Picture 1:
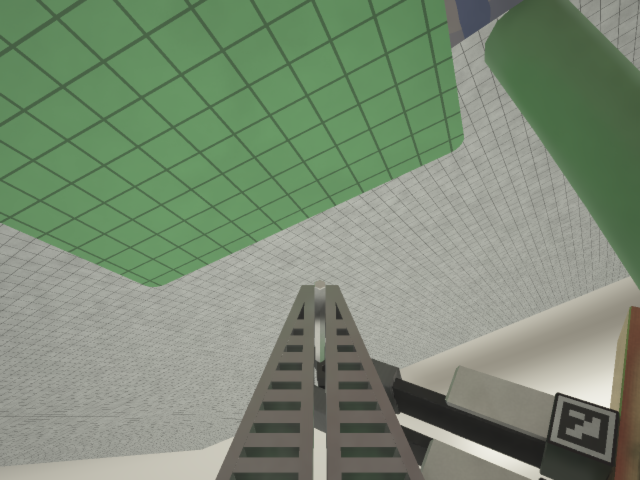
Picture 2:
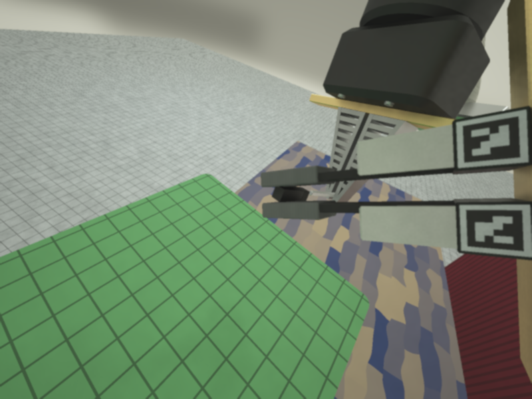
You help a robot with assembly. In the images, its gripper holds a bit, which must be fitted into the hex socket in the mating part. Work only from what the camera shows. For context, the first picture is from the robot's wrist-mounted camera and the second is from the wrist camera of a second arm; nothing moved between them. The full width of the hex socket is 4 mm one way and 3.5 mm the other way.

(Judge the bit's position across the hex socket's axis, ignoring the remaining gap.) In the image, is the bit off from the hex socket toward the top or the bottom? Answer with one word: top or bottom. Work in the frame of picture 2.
top
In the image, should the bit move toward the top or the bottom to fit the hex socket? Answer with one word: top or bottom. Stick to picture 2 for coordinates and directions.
bottom
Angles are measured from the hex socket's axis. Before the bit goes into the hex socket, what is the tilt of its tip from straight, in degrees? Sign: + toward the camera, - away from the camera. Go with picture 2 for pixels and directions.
-6°
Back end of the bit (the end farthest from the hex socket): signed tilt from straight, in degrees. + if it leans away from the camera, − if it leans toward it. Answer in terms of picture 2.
-6°
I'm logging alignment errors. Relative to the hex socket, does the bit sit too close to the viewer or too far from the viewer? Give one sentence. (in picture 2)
It sits too far from the viewer.
